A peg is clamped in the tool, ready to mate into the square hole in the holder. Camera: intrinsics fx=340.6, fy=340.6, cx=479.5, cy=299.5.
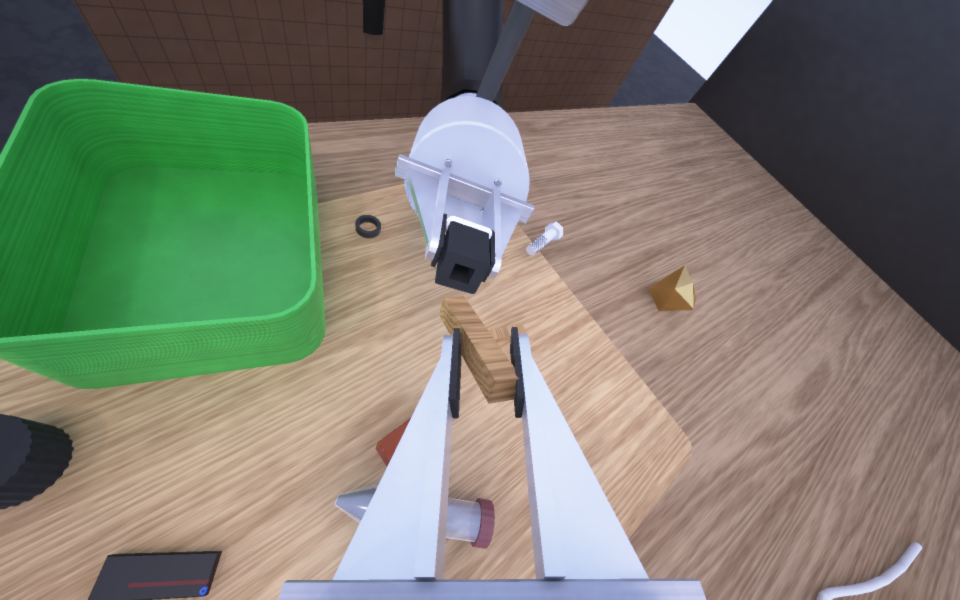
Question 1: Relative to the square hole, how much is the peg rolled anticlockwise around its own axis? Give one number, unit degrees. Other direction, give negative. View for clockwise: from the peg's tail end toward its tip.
5
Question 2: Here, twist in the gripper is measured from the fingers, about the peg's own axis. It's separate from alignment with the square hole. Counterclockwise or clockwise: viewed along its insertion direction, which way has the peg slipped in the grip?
It has slipped clockwise in the grip.
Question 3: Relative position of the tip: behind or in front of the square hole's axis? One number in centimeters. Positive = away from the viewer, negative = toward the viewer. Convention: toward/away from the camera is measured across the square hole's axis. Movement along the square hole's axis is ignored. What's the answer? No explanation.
0.04
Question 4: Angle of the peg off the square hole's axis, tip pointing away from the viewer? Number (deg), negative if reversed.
12
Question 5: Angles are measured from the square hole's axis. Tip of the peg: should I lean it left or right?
Right.
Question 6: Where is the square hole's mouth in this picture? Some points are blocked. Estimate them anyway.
(461, 274)
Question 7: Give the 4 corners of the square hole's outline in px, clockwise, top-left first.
(455, 263), (475, 269), (468, 284), (448, 278)
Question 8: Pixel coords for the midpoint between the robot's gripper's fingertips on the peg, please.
(485, 338)
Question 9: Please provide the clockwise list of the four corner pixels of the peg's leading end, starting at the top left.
(443, 296), (464, 296), (459, 314), (439, 315)
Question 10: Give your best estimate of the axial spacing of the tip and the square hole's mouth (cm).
2.14
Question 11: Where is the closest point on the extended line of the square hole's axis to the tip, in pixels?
(460, 305)
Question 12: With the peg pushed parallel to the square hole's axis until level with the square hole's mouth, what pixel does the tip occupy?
(454, 274)
